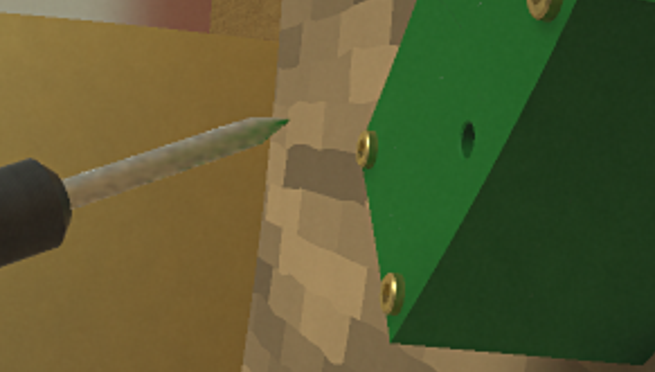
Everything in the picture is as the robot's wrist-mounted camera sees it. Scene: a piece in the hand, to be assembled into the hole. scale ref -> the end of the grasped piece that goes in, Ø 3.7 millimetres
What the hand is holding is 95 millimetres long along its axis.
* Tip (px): [288, 120]
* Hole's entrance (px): [466, 140]
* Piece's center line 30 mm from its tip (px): [93, 185]
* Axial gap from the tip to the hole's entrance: 26.2 mm
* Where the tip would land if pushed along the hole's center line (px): [466, 143]
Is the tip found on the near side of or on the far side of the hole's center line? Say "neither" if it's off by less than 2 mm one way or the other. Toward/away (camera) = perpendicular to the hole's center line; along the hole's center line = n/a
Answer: neither
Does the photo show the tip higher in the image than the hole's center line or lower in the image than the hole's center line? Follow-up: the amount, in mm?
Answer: Lower, 0.4 mm
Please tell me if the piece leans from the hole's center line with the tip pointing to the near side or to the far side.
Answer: Far side
